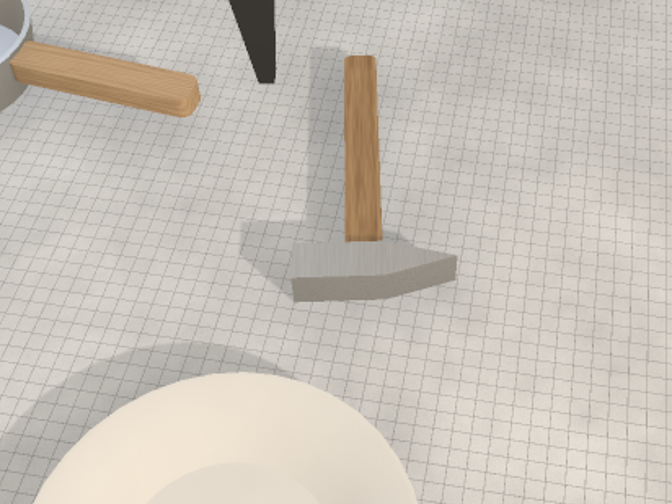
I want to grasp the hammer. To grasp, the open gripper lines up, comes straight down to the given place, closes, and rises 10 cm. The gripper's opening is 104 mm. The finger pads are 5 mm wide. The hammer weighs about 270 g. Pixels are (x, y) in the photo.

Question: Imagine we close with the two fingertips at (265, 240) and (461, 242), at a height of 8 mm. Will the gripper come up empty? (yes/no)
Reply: no
